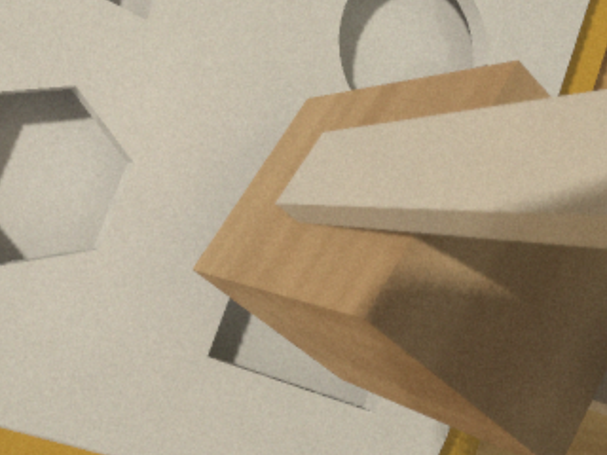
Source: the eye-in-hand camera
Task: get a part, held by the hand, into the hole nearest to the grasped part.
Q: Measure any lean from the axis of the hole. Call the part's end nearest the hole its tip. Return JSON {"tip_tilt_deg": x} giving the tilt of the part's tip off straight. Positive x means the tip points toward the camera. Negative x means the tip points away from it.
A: {"tip_tilt_deg": 3}

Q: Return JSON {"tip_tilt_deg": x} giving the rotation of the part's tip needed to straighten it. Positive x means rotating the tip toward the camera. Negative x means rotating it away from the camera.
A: {"tip_tilt_deg": -3}

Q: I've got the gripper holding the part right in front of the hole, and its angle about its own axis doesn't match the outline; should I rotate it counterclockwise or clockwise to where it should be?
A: Rotate it 14° counterclockwise.

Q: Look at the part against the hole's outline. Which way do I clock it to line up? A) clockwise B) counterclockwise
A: B

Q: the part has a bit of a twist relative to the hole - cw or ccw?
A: cw

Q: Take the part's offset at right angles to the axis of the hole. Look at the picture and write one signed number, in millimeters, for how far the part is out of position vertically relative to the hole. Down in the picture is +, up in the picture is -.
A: -6.8 mm

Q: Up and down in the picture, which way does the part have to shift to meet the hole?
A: Down

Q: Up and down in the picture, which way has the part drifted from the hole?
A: Up

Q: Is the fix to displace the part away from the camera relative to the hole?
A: Yes

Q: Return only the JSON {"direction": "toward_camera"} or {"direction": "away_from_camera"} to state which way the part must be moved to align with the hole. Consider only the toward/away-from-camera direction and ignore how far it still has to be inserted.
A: {"direction": "away_from_camera"}

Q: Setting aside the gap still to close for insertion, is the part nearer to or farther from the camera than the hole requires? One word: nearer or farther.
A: nearer
